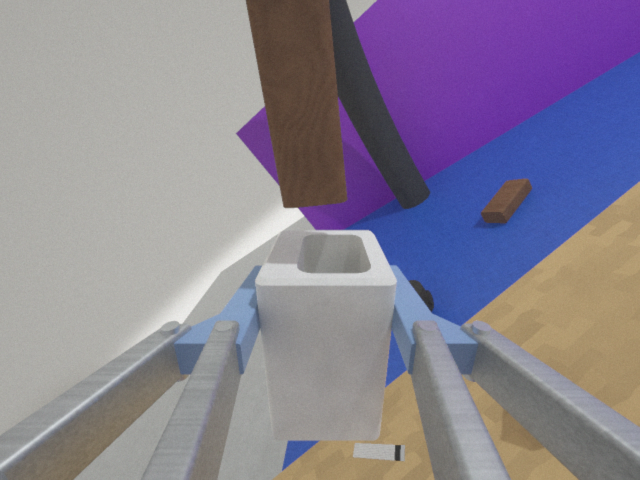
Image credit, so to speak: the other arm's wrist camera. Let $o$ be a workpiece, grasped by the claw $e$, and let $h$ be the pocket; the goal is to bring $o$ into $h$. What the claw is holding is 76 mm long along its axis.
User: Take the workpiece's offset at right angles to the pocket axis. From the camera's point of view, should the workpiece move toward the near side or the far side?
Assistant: Toward the near side.
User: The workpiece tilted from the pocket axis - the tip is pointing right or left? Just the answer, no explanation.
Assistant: right
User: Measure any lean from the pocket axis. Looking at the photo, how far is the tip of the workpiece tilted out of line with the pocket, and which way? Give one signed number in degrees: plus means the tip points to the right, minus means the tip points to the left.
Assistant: 7°
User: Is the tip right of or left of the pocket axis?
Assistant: left
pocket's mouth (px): [333, 250]
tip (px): [318, 195]
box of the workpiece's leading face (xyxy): [281, 185, 347, 209]
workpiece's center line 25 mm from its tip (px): [308, 124]
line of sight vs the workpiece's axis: 79°
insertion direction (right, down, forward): [0.00, 0.93, 0.36]
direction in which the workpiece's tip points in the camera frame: [0.12, 0.93, 0.35]
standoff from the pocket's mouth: 21 mm
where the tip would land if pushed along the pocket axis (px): [318, 247]
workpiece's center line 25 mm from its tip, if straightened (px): [317, 123]
